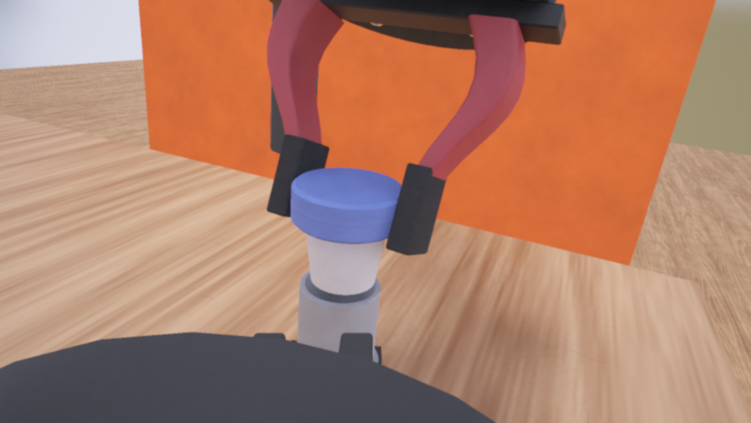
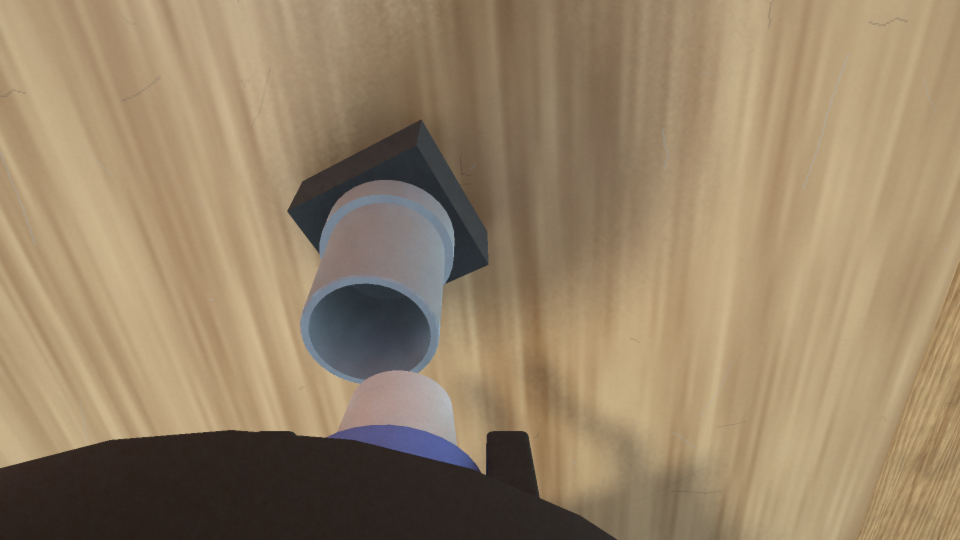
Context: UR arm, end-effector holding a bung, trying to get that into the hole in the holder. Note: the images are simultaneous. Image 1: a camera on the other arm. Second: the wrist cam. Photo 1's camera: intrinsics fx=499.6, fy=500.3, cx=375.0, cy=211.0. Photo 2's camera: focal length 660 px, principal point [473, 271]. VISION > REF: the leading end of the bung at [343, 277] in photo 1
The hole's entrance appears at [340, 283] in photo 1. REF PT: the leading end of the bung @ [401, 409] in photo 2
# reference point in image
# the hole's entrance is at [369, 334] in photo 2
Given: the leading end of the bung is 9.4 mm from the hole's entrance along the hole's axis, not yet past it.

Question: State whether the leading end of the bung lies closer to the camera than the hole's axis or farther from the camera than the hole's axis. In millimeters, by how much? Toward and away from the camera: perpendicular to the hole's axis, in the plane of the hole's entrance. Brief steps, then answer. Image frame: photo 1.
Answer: Photo 1: leading end at [343, 277], hole at [340, 283]
Photo 2: leading end at [401, 409], hole at [369, 334]
Let g be the gap along the axis, d the offset away from photo 1's camera, and s the offset to the right in photo 1
s ≈ 0.6 mm
In photo 1 it looks 1.8 mm out along the axis: 0.86 g + 0.51 d = 1.8
In photo 2 it looks 12.6 mm out along the axis: 0.62 g - 0.57 d - 0.53 s = 12.6
Solving: g = 9.4 mm, d = -12.4 mm
Answer: Closer, 12.4 mm
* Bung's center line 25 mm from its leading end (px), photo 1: [348, 199]
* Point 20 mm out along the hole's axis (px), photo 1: [345, 228]
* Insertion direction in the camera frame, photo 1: [-0.10, 0.92, 0.38]
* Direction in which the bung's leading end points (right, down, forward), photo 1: [-0.09, 0.92, 0.38]
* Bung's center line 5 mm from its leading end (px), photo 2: [398, 428]
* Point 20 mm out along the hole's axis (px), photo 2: [354, 408]
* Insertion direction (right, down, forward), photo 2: [0.00, -0.53, 0.84]
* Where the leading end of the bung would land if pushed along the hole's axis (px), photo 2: [405, 375]
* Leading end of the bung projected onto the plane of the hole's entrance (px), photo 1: [340, 304]
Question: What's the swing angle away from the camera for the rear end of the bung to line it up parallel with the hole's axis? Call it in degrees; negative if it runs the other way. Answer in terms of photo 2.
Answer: 0
